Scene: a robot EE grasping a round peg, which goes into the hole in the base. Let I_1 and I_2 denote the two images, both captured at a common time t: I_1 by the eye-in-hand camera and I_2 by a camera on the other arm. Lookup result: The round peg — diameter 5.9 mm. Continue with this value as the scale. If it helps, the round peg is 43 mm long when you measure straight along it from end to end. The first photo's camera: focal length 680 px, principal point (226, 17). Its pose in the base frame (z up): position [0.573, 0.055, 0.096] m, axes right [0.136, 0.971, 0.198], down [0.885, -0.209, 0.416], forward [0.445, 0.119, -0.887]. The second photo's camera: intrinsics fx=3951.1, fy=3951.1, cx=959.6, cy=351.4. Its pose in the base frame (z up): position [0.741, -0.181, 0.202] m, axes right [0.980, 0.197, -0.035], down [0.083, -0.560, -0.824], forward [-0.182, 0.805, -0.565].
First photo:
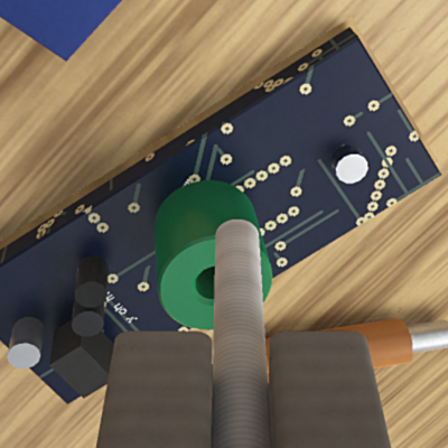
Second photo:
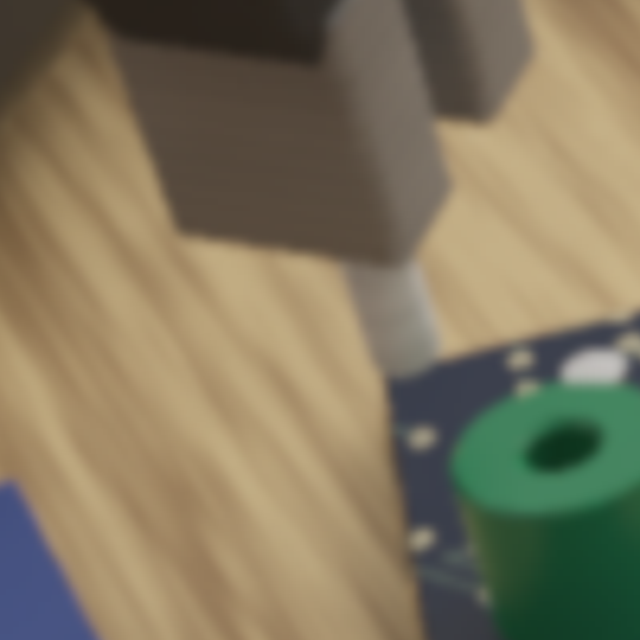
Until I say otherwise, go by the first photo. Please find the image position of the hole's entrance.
(215, 285)
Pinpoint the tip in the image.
(237, 236)
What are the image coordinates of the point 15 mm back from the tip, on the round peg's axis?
(239, 327)
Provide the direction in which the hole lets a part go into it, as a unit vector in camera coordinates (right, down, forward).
[-0.14, -0.32, 0.94]
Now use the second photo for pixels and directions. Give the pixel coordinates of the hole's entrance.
(559, 444)
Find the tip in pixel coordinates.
(405, 349)
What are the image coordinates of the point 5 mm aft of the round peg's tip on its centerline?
(391, 304)
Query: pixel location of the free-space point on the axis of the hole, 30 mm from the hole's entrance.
(472, 124)
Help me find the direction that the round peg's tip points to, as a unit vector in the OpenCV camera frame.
[0.12, 0.70, 0.70]
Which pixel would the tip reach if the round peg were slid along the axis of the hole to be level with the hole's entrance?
(423, 411)
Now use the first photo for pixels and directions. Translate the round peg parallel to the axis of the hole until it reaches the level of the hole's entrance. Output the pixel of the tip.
(230, 209)
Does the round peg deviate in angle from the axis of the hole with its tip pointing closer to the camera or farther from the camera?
Closer
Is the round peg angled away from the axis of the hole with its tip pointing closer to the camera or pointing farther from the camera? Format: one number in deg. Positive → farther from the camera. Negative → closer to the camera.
-3
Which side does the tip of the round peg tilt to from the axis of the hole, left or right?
Right
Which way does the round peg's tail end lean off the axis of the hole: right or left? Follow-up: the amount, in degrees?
8° left
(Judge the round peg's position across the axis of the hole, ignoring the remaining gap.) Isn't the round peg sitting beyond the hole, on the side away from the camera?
No
